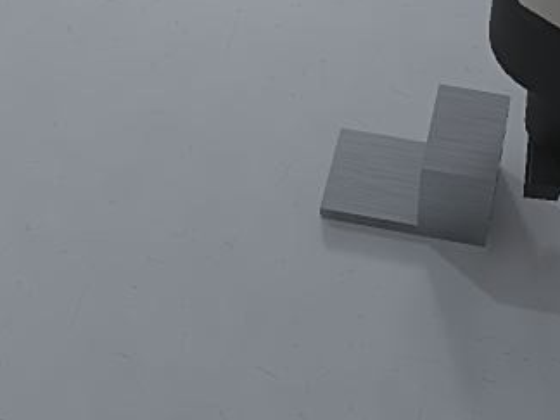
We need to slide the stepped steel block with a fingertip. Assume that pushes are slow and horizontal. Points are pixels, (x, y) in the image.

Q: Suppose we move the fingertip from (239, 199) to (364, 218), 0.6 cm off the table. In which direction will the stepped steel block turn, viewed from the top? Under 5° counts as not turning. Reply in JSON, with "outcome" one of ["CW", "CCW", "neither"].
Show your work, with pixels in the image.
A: In the image, it goes mostly right.
The center of mass is at (446, 169). Projected to the push's height, it's at (444, 191).
The push's line passes below the center of mass.
Pushing right, below the center of mass, turns it counterclockwise.
Answer: {"outcome": "CCW"}
